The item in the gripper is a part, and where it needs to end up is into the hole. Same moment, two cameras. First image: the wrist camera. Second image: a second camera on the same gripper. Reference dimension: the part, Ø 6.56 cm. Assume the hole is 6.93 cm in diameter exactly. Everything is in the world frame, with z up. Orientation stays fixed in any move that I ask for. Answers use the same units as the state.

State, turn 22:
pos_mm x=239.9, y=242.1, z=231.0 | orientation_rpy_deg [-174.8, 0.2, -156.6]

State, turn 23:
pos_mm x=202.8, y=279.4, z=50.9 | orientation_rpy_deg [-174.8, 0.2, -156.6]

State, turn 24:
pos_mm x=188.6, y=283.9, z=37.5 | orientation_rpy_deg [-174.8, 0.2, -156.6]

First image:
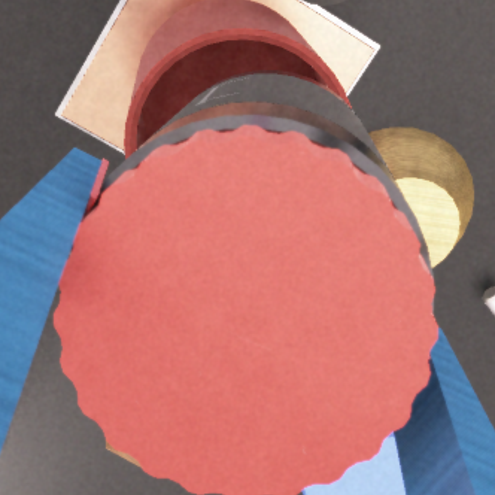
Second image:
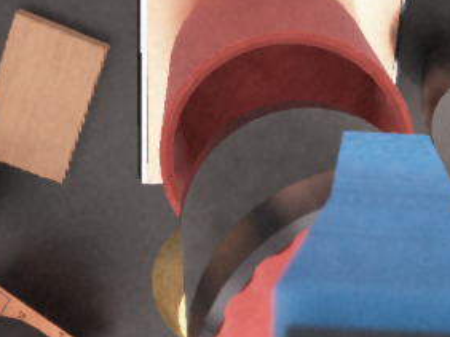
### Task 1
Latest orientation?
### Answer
[-174.8, 0.2, -156.6]
